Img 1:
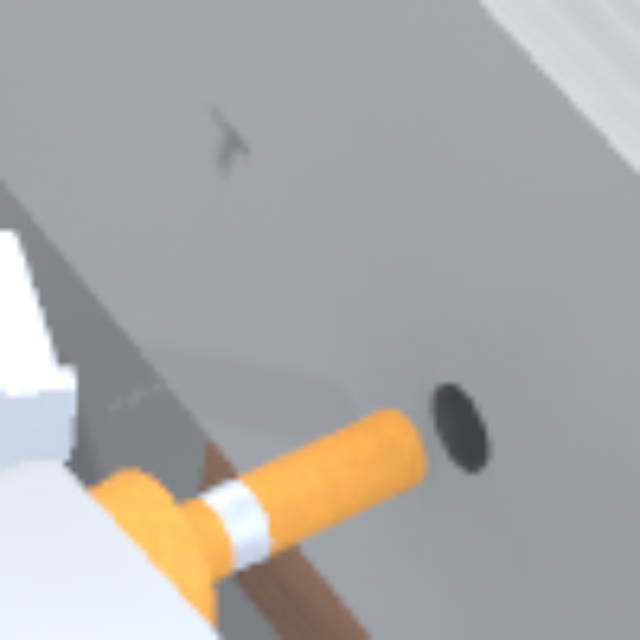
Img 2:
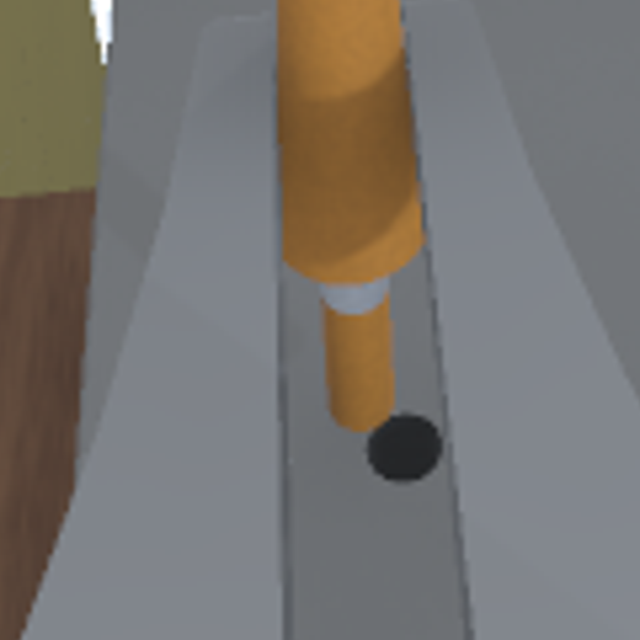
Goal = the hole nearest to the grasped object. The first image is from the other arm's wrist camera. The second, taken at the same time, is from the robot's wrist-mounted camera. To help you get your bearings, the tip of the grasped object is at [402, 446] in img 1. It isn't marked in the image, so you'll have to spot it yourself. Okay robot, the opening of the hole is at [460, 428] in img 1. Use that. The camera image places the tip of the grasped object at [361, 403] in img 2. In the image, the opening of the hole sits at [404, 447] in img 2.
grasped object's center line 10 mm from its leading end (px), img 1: [245, 520]
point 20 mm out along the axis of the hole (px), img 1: [135, 578]
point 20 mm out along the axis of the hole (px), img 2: [388, 201]
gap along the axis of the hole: 1.7 mm
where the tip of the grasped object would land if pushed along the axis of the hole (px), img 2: [362, 423]
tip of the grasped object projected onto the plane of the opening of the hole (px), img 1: [429, 433]
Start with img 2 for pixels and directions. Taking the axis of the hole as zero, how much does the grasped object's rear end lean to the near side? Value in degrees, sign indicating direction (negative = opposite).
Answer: 1
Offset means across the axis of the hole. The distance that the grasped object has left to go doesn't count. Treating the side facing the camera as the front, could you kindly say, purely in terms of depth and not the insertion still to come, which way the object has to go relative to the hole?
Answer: Toward the front
